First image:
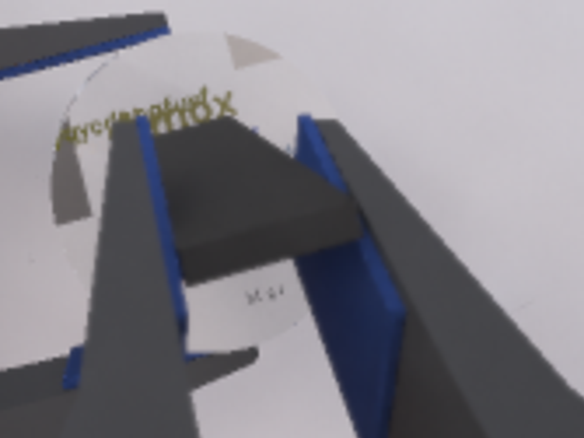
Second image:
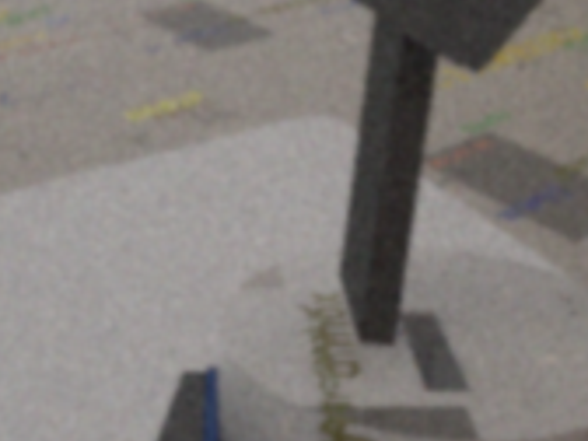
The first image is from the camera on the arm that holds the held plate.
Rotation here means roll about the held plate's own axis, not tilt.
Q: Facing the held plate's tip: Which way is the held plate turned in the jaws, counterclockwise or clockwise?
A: Clockwise

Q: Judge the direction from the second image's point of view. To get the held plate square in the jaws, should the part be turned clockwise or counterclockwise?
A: Clockwise

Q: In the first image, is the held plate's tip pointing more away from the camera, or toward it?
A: Away

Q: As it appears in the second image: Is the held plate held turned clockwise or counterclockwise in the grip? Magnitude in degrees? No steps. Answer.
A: Counterclockwise, 14.3°

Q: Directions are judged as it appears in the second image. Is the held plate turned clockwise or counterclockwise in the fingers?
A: Counterclockwise
